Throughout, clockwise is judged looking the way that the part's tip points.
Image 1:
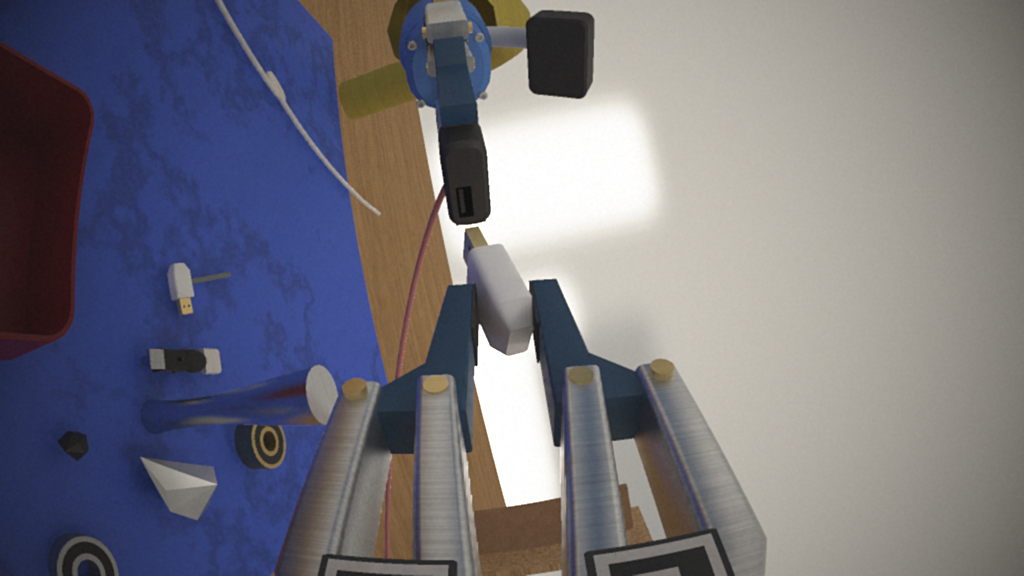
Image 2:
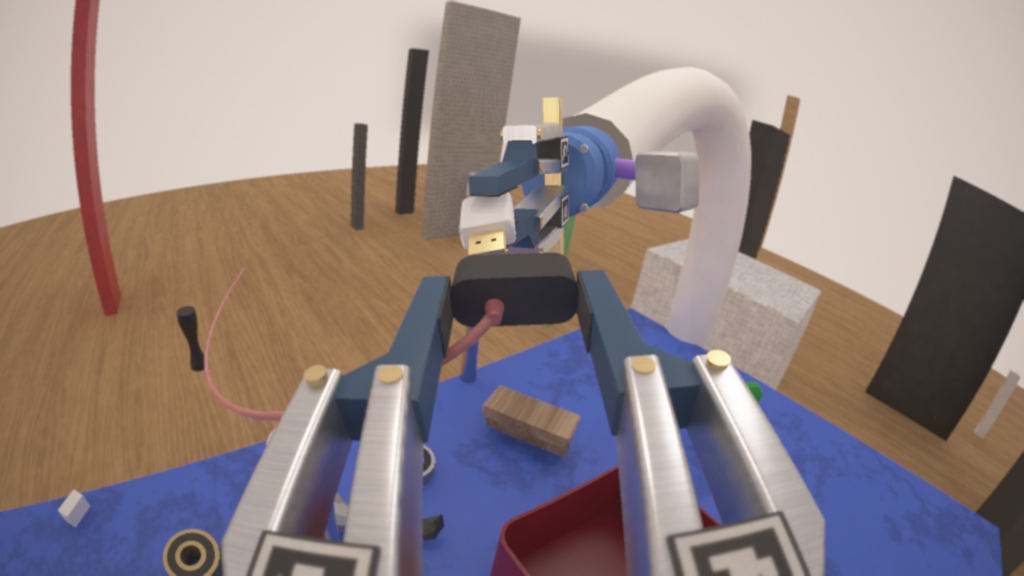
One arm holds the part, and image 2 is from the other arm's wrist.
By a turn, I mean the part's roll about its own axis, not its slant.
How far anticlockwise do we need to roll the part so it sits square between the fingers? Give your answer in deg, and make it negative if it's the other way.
8.8
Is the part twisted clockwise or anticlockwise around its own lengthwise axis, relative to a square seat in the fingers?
clockwise
